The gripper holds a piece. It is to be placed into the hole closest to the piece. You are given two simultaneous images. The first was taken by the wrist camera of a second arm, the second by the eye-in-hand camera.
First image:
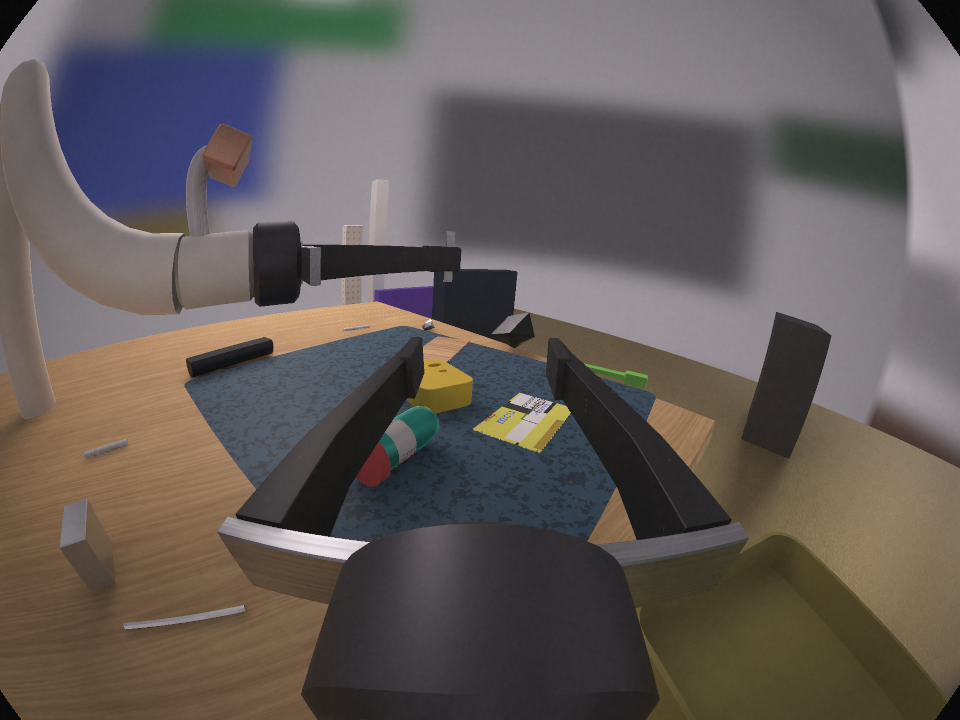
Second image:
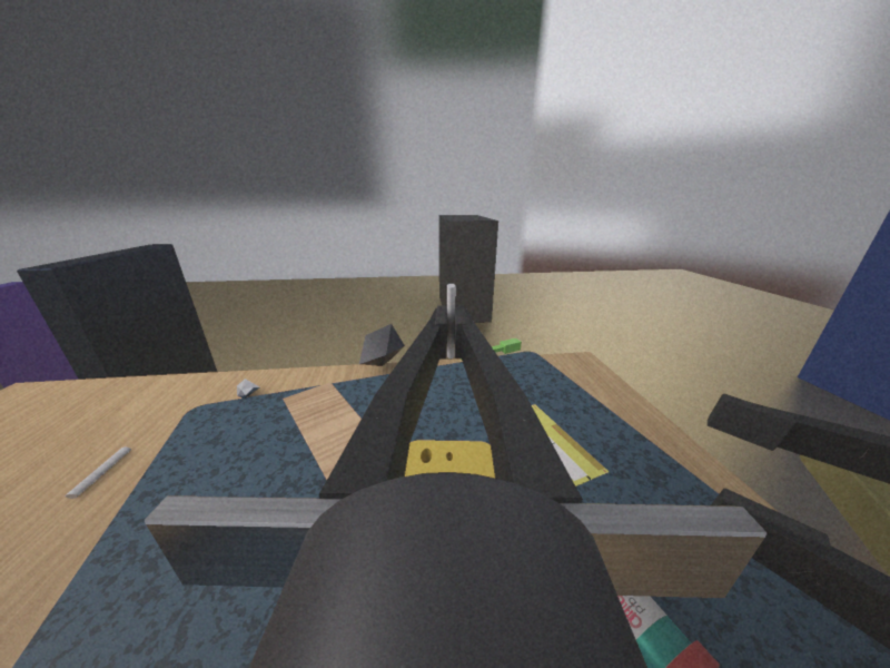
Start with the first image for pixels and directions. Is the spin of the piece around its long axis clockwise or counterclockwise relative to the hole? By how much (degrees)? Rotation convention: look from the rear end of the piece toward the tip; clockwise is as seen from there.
0.0 deg

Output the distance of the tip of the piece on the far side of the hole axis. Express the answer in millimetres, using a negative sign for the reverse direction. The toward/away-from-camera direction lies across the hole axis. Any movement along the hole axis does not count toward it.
0.0
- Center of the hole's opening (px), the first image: (443, 370)
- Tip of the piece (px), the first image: (447, 281)
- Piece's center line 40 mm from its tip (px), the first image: (450, 233)
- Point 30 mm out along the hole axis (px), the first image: (444, 338)
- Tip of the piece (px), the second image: (450, 355)
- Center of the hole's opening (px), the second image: (449, 455)
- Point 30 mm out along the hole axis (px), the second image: (450, 421)
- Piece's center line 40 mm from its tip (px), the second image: (451, 289)
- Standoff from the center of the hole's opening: 78.3 mm
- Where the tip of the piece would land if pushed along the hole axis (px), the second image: (449, 455)
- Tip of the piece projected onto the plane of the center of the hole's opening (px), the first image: (443, 370)

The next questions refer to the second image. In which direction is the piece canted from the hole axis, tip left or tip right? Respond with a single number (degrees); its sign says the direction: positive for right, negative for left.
0.1

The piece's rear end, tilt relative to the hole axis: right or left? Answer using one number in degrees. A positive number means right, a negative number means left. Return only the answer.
-0.1
